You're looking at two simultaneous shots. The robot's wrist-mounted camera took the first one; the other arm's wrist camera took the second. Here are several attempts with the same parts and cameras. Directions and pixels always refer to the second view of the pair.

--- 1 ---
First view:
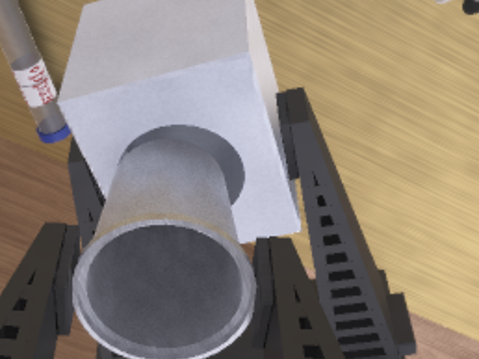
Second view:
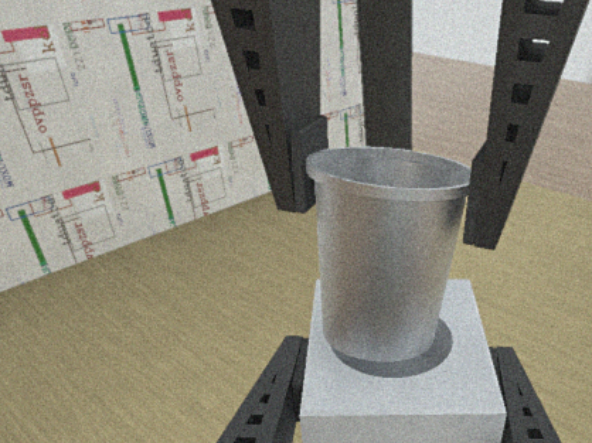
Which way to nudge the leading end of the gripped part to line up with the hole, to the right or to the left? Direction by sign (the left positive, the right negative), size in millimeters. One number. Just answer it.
-3.0
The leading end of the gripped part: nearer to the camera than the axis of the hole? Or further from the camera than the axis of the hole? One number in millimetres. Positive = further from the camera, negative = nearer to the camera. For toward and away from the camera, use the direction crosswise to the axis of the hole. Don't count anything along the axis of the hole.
-1.1
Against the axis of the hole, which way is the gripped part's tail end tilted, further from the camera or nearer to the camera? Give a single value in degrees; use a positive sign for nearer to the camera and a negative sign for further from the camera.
-8.2
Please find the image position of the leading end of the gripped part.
(378, 332)
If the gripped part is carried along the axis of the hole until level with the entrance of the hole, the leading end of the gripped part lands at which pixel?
(378, 339)
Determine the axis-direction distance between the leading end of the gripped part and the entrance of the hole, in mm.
2.1 mm

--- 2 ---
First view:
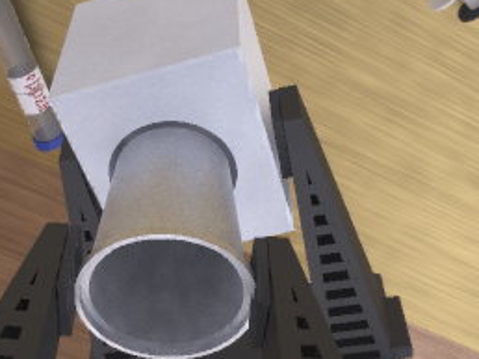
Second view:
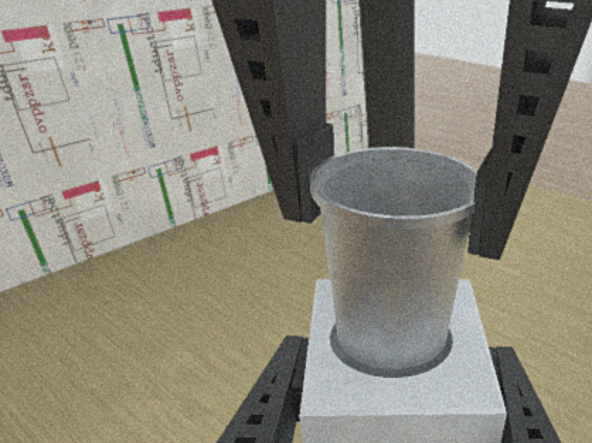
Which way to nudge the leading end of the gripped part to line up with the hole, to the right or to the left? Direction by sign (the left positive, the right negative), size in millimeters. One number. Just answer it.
0.2
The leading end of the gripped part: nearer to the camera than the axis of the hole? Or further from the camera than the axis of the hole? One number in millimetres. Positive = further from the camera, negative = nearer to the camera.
0.6
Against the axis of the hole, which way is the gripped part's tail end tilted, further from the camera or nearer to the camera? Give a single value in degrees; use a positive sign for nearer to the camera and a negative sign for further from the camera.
0.5
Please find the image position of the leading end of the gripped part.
(392, 333)
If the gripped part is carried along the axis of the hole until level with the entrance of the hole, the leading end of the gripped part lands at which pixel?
(392, 335)
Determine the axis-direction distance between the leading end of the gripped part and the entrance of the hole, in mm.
0.7 mm

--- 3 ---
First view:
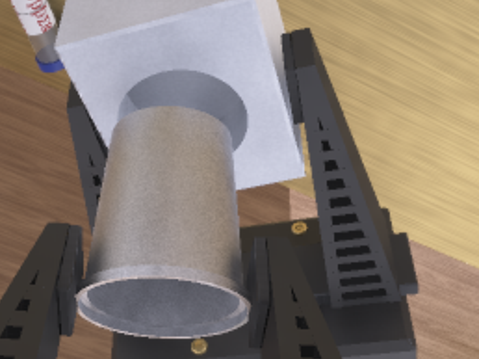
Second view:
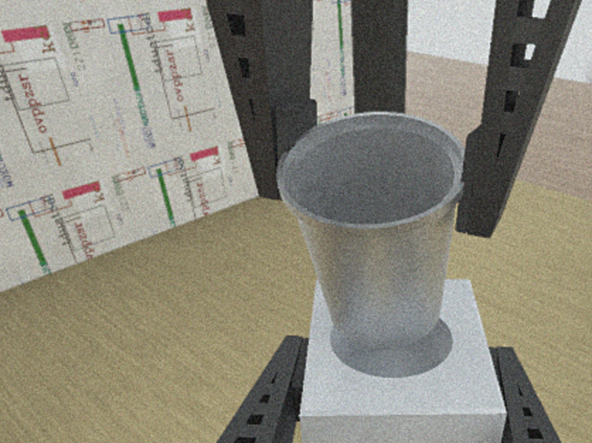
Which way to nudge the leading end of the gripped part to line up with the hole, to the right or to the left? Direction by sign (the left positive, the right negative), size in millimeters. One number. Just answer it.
-1.6
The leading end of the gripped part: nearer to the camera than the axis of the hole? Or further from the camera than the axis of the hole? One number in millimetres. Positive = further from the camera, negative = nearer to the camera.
2.0
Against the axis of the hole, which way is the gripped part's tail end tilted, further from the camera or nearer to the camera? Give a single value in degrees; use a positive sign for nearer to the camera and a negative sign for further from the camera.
14.4
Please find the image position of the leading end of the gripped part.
(385, 305)
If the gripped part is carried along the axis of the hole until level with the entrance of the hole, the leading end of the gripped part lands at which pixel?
(384, 331)
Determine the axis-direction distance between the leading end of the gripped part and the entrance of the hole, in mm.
7.7 mm

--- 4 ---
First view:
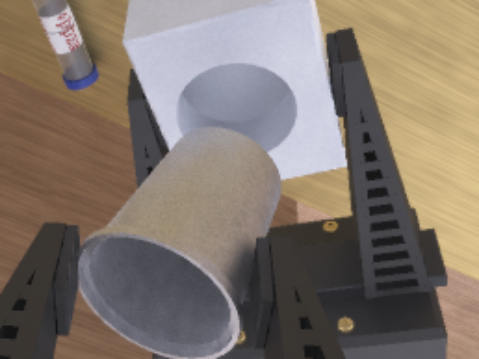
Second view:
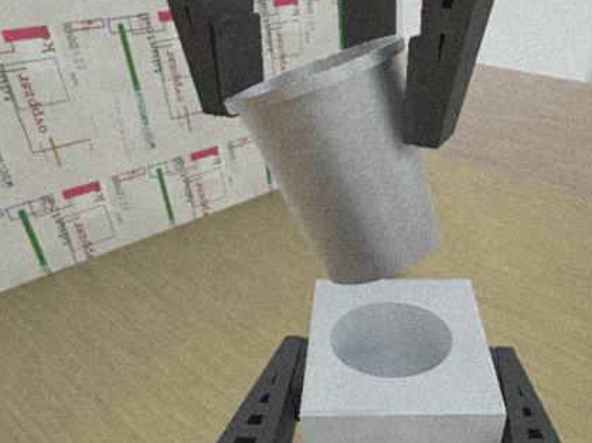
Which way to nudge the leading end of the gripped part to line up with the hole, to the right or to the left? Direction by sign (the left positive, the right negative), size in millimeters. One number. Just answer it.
-2.6
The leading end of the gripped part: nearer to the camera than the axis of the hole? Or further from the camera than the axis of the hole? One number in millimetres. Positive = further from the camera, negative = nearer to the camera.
0.8
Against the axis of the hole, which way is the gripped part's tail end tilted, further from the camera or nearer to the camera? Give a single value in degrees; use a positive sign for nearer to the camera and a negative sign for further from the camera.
-6.1
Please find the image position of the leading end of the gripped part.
(382, 253)
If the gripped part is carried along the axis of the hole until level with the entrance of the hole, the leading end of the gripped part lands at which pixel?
(380, 334)
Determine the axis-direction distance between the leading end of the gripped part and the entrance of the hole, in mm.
21.8 mm

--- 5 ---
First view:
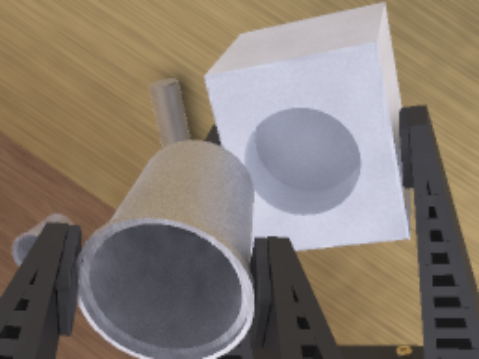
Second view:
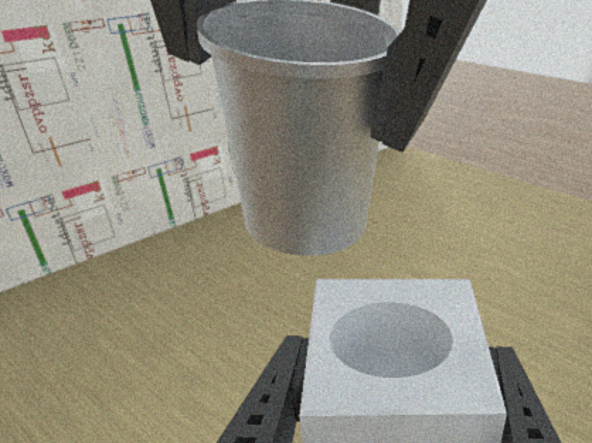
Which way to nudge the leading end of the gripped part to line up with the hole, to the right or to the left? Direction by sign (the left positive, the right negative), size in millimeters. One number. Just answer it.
-18.5
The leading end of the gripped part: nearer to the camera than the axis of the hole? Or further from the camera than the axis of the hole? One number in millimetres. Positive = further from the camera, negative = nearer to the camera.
7.7
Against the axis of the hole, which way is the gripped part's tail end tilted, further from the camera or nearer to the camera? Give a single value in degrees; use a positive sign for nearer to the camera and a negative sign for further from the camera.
6.7
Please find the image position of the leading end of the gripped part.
(306, 219)
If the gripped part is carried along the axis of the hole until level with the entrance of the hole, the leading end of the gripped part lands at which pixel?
(313, 319)
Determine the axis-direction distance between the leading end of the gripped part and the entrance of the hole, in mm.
26.4 mm

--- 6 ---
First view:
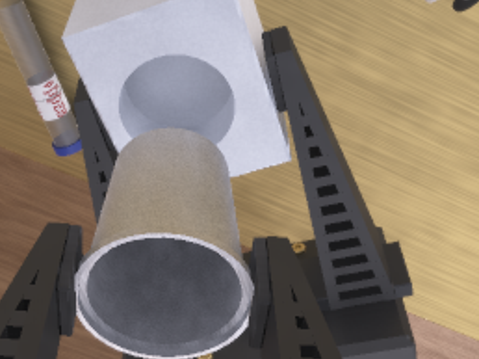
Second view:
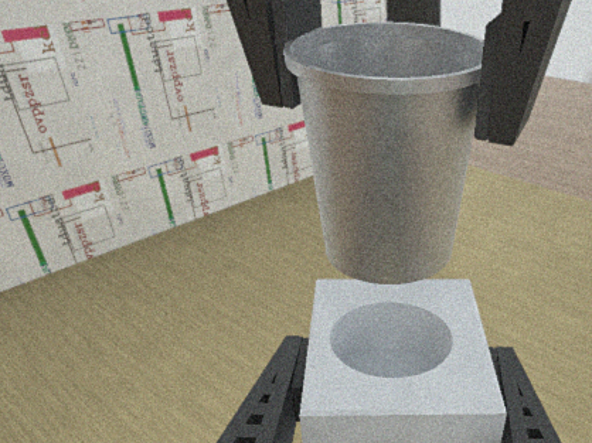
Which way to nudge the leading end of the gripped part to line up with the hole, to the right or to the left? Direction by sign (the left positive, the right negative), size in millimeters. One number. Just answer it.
-1.1
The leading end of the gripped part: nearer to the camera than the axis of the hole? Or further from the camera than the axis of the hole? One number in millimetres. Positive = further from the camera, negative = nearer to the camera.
-2.7
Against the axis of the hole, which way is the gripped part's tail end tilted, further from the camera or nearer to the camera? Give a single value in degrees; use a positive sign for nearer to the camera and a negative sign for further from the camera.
3.2
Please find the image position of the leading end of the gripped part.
(389, 248)
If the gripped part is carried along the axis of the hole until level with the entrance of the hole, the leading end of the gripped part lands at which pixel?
(386, 343)
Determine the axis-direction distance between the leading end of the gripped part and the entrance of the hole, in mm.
25.1 mm
